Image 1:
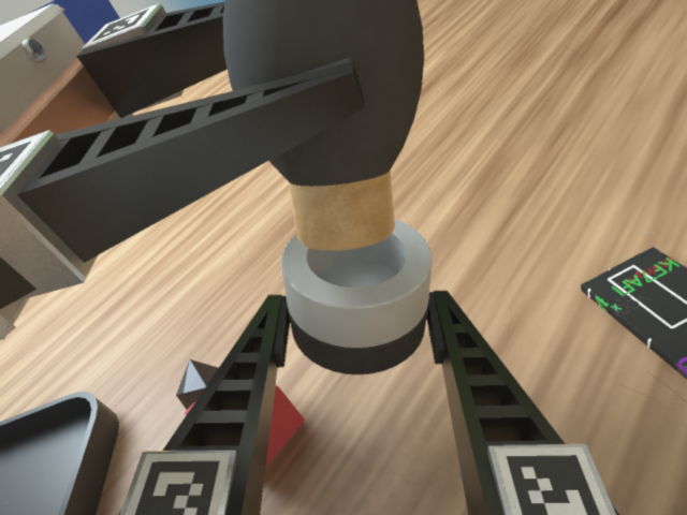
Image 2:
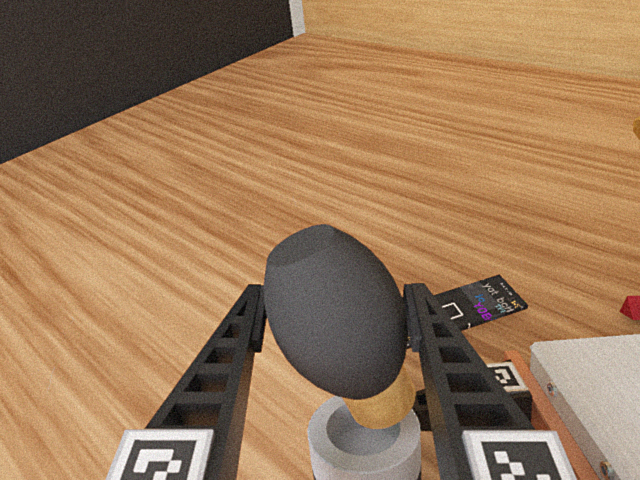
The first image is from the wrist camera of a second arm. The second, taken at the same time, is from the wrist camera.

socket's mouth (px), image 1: [356, 253]
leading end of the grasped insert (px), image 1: [346, 234]
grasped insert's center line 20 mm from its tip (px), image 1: [335, 138]
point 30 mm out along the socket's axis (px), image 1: [353, 136]
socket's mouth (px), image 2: [363, 426]
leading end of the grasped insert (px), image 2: [383, 401]
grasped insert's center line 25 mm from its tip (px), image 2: [351, 341]
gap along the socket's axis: 11.0 mm
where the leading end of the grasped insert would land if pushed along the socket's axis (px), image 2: [385, 429]
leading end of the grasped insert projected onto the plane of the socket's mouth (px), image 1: [348, 273]
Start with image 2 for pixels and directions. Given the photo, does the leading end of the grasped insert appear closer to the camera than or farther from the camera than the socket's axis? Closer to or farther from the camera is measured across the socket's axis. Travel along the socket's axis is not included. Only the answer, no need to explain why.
closer
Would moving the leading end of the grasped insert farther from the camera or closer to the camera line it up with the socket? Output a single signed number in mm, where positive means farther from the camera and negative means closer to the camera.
1.8
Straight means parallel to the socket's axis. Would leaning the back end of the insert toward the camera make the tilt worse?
Yes
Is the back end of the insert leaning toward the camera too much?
Yes
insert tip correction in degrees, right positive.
-19
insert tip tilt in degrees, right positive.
19
